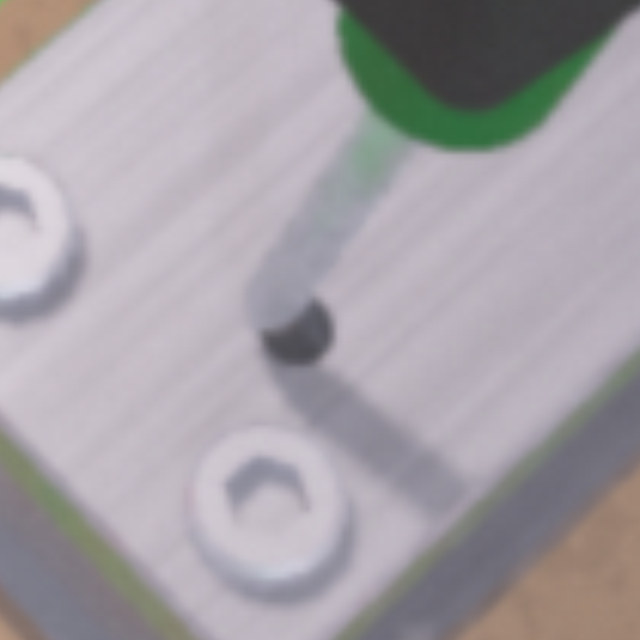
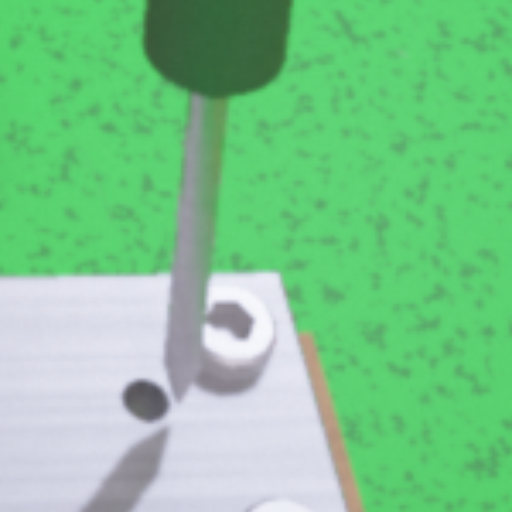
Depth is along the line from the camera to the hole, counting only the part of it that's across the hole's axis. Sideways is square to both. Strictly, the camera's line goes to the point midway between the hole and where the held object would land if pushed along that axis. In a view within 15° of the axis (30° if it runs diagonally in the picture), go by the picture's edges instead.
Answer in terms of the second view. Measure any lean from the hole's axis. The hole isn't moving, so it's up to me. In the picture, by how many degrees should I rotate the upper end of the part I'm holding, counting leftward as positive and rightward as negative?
-9°
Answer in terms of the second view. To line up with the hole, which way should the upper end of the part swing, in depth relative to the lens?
Toward the lens
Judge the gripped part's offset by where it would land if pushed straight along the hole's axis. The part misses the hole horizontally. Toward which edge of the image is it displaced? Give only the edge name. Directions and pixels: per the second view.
right
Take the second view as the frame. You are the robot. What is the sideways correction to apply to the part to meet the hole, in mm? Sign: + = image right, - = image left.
-2.0 mm
